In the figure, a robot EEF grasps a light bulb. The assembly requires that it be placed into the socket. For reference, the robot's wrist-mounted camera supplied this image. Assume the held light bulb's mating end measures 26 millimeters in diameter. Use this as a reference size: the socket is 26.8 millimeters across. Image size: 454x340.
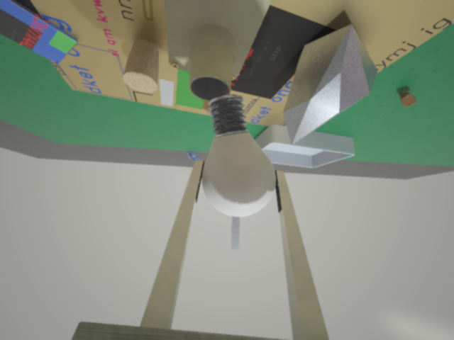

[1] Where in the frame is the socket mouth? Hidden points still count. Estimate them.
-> (209, 89)

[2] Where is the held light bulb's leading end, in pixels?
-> (225, 99)

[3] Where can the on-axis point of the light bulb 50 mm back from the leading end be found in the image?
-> (236, 168)

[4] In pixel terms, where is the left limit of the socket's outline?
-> (190, 88)

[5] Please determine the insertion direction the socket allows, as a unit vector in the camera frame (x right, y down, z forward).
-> [0.05, -0.98, 0.21]

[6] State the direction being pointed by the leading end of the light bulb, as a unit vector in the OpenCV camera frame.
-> [-0.16, -0.98, -0.09]

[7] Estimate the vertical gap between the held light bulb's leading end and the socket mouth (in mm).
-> 5.9 mm

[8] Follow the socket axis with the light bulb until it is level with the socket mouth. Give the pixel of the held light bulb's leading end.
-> (226, 92)

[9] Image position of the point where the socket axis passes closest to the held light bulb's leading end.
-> (209, 97)

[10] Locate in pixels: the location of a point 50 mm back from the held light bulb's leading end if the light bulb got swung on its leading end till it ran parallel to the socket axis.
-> (221, 168)

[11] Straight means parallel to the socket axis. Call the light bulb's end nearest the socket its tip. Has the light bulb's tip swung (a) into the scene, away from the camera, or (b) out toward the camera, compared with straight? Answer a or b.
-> b

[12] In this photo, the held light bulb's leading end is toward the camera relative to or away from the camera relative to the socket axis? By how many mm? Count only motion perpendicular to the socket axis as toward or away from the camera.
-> Away, 0.9 mm

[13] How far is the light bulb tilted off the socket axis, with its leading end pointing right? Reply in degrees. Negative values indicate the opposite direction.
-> -13.6
